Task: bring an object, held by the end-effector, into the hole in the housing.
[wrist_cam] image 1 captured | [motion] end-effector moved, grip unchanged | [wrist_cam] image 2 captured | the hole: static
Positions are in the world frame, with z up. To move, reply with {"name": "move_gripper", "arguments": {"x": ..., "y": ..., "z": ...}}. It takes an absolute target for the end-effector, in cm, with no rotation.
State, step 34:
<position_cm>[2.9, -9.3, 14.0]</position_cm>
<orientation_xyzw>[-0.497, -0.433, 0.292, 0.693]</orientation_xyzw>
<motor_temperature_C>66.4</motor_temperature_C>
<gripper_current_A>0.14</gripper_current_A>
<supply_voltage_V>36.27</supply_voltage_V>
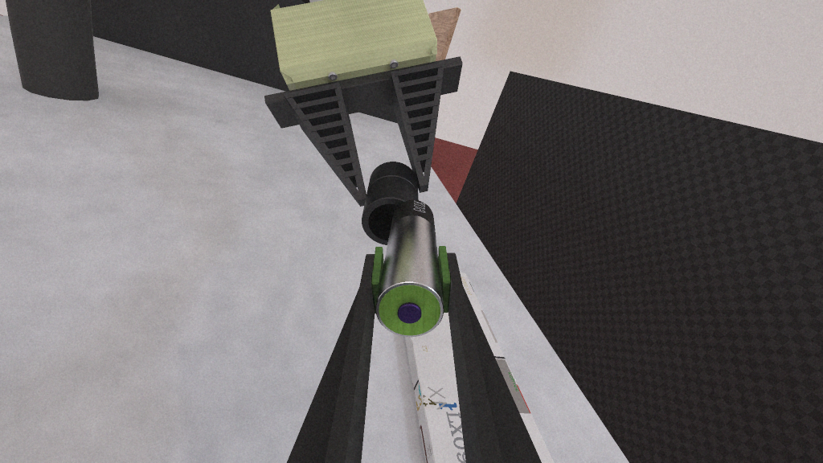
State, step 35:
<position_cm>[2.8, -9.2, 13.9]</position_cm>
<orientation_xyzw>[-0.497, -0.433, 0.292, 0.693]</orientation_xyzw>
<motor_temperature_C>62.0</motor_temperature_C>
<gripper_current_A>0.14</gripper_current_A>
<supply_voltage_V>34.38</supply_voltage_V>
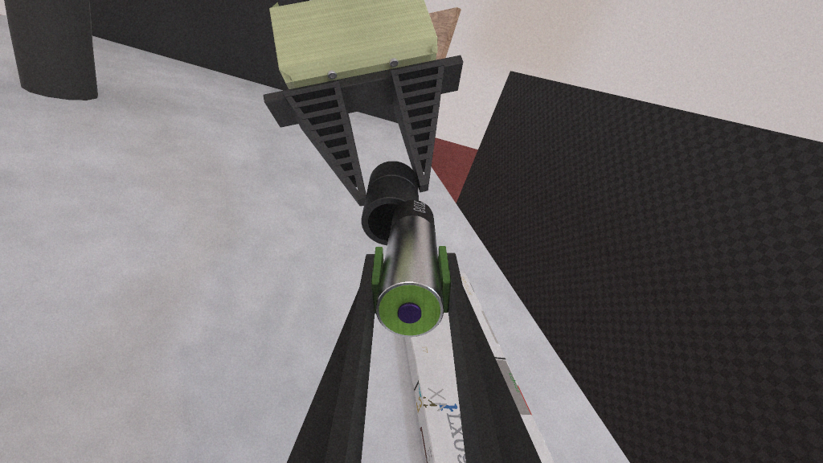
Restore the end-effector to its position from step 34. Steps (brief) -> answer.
Now at [2.8, -9.2, 13.9]
Move by [0.1, -0.1, 0.1]
x: 2.8 + 0.1 = 2.9
y: -9.2 - 0.1 = -9.3
z: 13.9 + 0.1 = 14.0
Answer: {"name": "move_gripper", "arguments": {"x": 2.9, "y": -9.3, "z": 14.0}}
